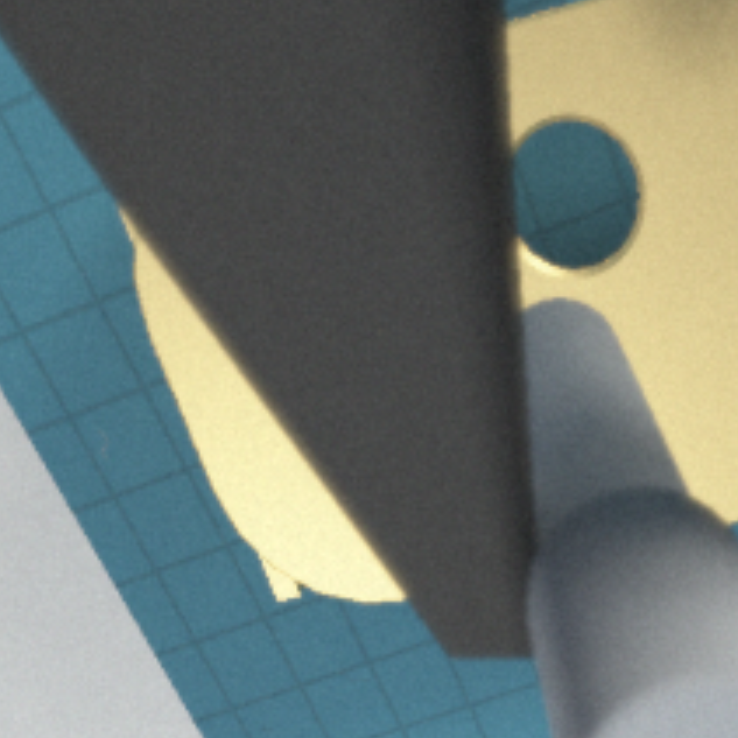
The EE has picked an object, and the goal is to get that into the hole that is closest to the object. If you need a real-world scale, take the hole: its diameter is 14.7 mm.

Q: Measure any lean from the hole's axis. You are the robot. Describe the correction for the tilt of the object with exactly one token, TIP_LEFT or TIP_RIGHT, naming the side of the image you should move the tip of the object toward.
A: TIP_RIGHT

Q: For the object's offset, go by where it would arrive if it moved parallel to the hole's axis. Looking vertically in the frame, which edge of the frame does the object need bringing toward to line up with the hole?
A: The top edge

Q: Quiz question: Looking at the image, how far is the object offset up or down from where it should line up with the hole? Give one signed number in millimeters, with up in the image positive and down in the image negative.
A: -7 mm
